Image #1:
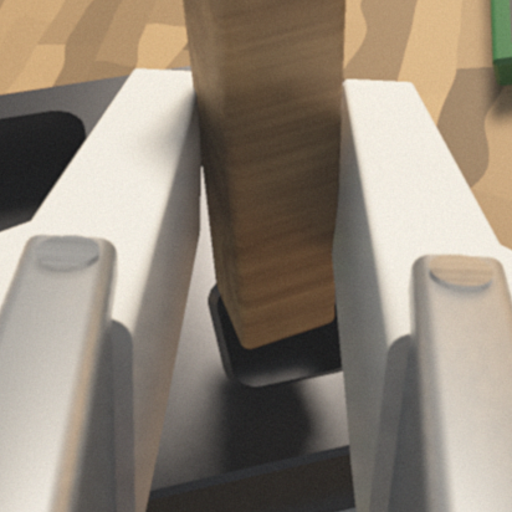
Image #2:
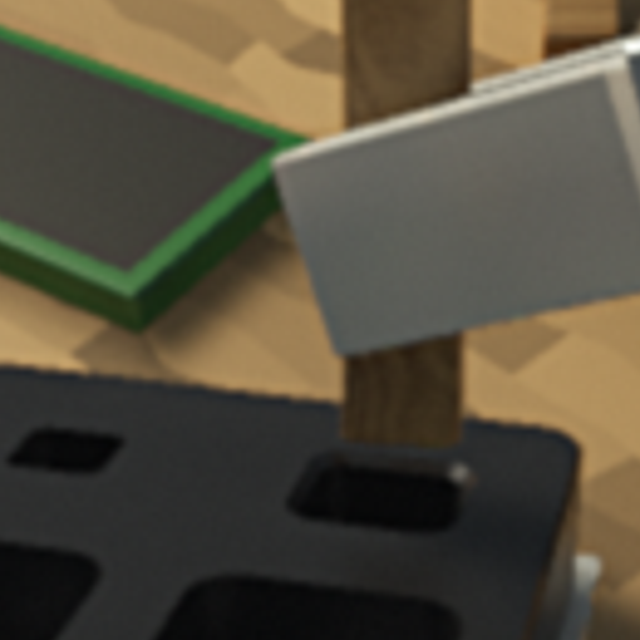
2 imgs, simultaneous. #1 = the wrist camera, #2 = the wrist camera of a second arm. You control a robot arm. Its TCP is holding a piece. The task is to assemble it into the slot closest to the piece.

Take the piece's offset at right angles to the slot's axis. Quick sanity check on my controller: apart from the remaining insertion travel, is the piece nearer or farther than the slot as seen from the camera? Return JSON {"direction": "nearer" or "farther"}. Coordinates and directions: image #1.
{"direction": "nearer"}

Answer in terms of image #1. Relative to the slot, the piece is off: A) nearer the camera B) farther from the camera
A

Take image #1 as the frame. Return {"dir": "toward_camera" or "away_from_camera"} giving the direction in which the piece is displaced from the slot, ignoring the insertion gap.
{"dir": "toward_camera"}

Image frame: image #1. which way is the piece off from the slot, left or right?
left

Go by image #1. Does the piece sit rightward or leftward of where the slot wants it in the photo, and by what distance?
Leftward, 1.4 mm

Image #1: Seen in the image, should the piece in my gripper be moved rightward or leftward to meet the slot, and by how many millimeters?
Rightward, 1.4 mm

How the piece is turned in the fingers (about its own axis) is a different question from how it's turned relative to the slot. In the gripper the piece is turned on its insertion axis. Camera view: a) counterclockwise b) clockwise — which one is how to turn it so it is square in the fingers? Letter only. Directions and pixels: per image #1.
b

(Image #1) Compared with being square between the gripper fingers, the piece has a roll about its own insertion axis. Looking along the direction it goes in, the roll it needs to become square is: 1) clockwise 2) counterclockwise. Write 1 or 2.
1

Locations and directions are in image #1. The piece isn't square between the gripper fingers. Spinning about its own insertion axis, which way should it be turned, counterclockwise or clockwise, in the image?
clockwise

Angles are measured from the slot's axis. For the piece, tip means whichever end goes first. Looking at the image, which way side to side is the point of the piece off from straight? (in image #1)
Right

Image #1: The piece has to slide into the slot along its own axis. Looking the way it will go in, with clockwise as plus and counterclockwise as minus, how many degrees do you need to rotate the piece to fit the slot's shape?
+7°

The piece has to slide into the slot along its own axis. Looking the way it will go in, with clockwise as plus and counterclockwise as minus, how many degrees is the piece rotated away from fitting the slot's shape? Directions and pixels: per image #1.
-7°

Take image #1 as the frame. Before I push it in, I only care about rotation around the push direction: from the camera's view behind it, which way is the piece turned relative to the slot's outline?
Counterclockwise
